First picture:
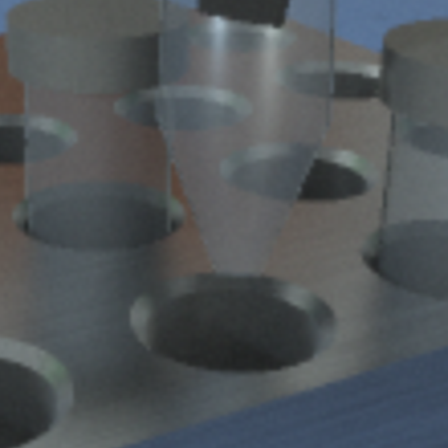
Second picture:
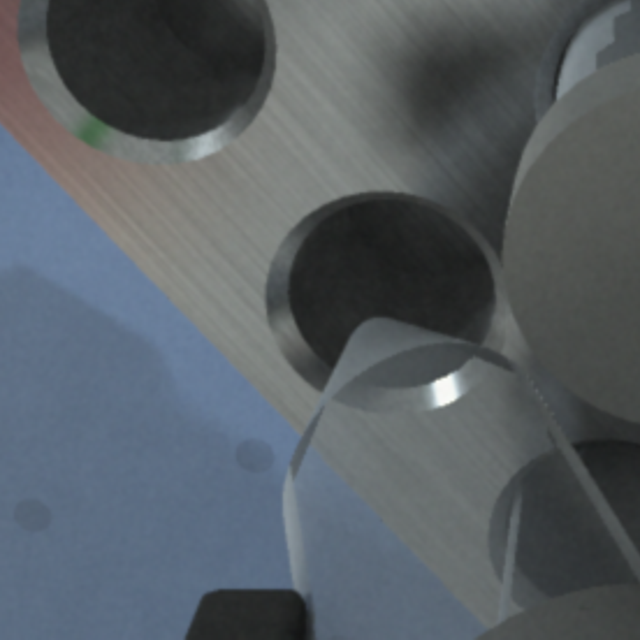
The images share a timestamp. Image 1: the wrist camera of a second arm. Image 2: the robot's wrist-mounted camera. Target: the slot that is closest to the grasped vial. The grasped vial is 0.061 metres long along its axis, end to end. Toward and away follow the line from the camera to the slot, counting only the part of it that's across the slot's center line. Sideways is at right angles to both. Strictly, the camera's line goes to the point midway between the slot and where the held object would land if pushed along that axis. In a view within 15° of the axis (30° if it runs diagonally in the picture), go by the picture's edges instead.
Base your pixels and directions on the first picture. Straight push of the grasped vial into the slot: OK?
No. Swing the grasped vial's back end 25 deg toward the viewer, pivoting on its leading end. Then push it straight in.

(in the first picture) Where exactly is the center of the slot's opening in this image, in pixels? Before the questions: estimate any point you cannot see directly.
x=233, y=318

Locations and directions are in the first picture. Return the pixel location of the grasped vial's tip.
x=237, y=275

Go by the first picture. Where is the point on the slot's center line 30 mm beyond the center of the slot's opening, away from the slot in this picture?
x=243, y=114

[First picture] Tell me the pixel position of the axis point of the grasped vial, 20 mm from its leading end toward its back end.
x=243, y=130

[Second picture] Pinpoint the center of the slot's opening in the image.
x=388, y=305

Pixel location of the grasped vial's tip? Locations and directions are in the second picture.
x=375, y=342

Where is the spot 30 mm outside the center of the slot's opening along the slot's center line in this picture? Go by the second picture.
x=305, y=509

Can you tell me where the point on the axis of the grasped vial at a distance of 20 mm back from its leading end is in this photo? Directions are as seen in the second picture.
x=418, y=459

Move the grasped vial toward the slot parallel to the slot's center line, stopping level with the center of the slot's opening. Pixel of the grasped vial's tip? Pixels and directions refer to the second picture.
x=389, y=307

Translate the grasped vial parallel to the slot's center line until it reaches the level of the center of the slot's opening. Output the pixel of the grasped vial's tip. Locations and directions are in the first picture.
x=235, y=317
